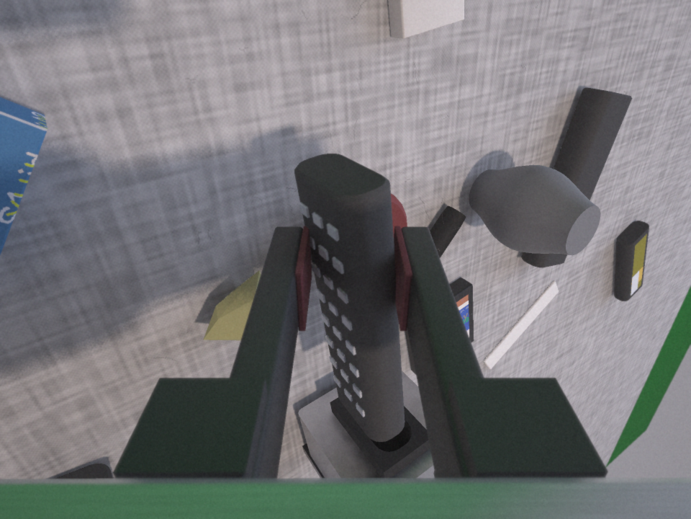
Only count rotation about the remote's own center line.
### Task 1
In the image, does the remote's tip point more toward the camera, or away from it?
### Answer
Away

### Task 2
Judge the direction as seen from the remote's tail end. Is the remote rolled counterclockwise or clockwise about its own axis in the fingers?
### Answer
Counterclockwise

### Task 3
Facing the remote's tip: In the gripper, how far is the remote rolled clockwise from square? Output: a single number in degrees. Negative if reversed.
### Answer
32
